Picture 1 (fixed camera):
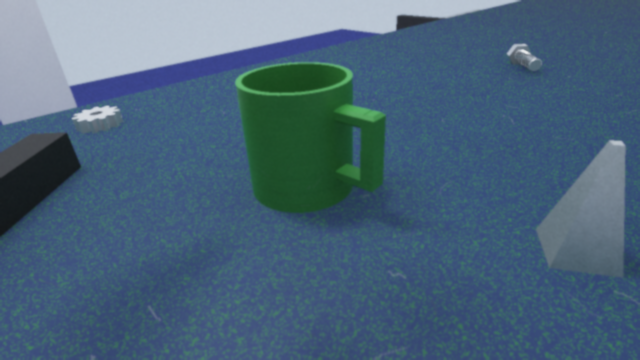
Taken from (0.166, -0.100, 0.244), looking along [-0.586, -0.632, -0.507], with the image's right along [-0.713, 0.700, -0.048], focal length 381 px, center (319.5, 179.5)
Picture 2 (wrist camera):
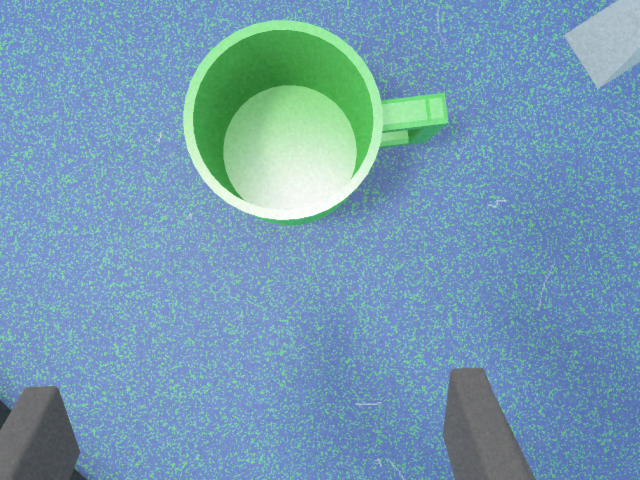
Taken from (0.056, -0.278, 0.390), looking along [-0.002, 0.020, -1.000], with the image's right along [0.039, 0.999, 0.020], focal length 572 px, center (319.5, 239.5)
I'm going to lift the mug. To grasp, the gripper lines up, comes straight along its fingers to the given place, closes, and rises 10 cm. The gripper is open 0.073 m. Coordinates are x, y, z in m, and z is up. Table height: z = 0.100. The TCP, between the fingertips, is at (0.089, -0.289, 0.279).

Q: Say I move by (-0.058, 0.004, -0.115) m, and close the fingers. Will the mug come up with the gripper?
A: Yes

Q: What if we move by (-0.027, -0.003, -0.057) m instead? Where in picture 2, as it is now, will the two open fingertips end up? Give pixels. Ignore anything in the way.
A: (138, 269) and (386, 259)
